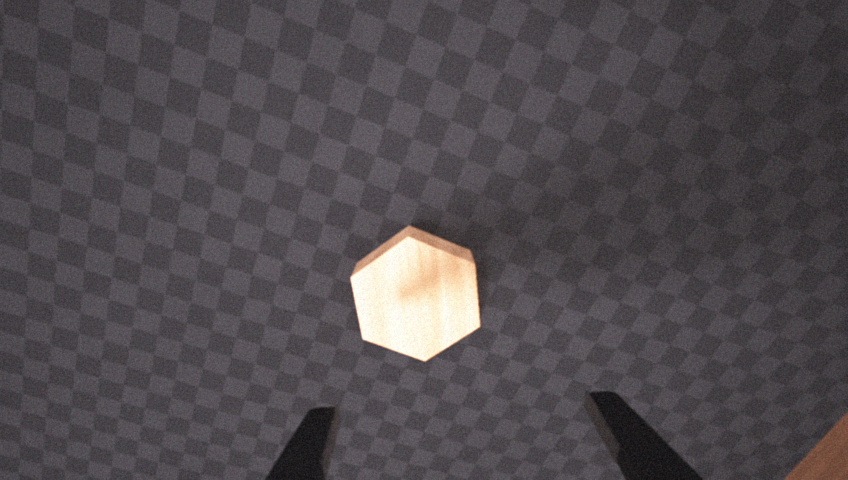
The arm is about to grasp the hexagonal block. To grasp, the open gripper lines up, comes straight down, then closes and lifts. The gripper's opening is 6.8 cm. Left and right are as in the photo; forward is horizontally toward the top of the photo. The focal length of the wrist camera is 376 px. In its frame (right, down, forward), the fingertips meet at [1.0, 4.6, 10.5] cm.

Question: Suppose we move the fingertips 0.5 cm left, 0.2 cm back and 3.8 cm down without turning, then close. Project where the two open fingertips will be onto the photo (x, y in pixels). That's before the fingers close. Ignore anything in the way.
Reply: [347, 339] and [528, 329]

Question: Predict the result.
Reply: The fingers miss it, and close on air.
